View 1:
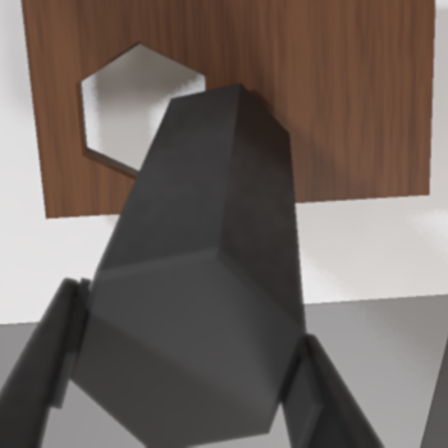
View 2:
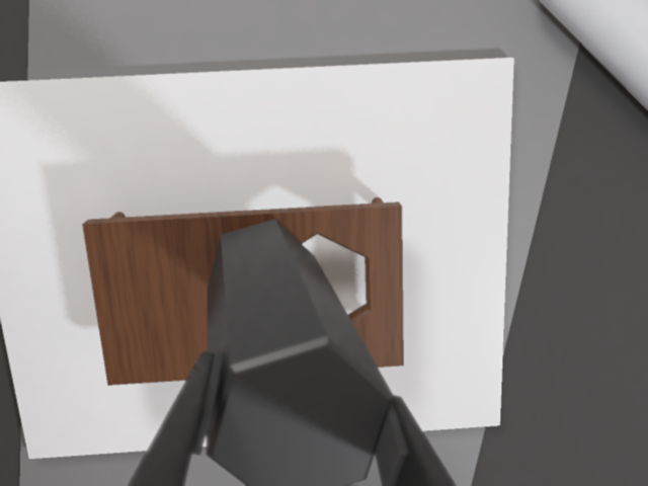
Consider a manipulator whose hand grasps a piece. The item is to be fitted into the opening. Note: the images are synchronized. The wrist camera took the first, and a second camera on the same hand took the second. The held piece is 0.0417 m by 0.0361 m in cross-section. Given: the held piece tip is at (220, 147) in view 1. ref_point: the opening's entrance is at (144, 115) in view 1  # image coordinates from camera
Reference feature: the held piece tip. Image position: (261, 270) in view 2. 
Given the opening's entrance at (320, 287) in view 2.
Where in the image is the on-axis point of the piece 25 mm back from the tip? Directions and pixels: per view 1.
(215, 176)

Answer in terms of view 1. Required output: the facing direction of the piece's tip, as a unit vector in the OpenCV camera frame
[0.06, -0.31, 0.95]

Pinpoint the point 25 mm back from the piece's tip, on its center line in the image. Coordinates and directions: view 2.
(266, 292)

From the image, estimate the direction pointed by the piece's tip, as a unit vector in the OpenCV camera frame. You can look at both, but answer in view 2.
[-0.17, -0.26, 0.95]

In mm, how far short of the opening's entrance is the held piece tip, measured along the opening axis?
4 mm

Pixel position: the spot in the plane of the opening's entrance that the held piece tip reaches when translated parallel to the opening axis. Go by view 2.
(261, 267)

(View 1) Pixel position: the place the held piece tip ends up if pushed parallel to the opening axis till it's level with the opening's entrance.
(219, 143)

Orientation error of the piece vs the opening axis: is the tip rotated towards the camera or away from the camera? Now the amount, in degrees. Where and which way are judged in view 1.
1° towards

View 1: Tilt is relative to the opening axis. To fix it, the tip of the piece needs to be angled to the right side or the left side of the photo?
It needs to be angled to the left side.

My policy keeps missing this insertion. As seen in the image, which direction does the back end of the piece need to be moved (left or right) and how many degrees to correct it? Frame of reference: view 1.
Right, 7 degrees

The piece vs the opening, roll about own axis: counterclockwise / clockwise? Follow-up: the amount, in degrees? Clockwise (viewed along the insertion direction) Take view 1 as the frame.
19° clockwise

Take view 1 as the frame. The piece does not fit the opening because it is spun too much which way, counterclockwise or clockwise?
clockwise

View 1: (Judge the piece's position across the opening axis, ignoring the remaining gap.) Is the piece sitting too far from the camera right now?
Yes

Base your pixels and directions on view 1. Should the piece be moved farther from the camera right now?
No

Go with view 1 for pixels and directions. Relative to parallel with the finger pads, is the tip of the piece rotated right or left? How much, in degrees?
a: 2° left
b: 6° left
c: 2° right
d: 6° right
d
